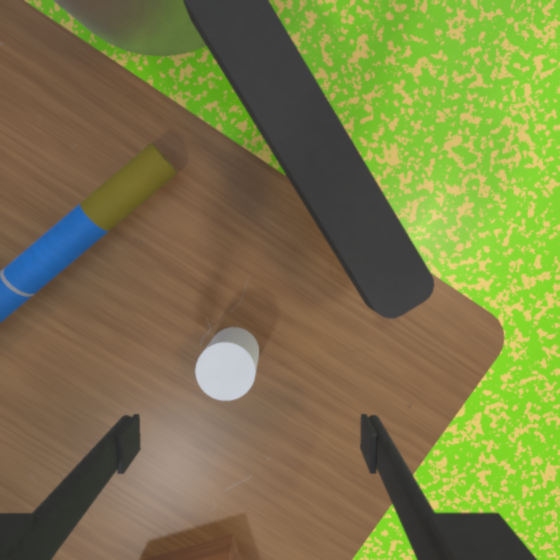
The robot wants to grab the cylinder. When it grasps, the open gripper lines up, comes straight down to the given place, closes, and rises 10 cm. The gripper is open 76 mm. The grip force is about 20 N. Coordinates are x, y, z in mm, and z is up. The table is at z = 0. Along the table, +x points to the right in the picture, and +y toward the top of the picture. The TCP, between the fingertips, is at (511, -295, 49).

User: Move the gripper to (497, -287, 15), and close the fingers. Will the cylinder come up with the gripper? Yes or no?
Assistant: Yes

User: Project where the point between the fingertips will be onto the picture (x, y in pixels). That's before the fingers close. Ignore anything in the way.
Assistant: (224, 375)

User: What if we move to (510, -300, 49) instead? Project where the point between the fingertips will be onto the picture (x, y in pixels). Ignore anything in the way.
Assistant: (249, 445)

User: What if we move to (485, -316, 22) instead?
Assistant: (194, 446)

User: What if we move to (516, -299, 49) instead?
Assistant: (267, 440)

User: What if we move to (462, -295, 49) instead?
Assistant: (108, 431)

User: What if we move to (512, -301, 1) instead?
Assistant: (261, 392)

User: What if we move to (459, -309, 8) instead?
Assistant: (144, 416)
